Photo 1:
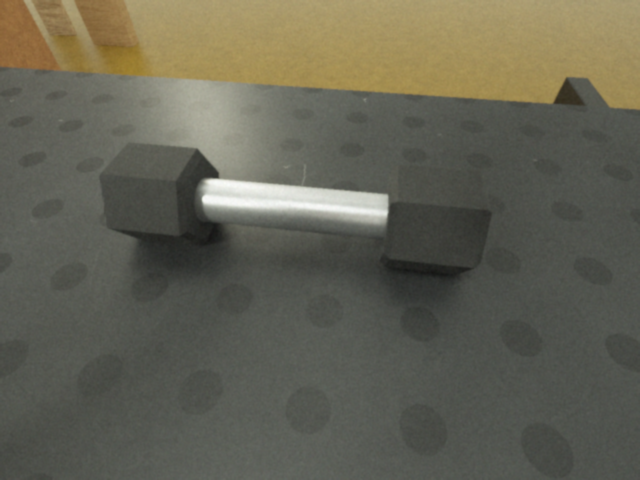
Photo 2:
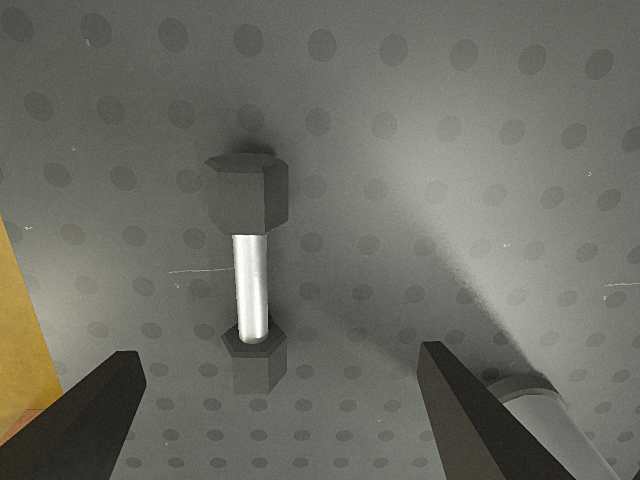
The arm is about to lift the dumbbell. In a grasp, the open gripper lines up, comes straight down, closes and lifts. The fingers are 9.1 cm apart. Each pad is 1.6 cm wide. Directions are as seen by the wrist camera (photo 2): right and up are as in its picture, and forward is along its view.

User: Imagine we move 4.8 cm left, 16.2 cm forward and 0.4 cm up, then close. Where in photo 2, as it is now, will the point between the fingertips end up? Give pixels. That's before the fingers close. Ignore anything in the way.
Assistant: (244, 285)

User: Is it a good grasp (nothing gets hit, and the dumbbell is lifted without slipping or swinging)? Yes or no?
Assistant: Yes

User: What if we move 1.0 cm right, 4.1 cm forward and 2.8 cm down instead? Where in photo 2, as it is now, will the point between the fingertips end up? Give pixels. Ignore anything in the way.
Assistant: (313, 392)

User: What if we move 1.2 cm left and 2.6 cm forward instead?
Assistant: (259, 339)
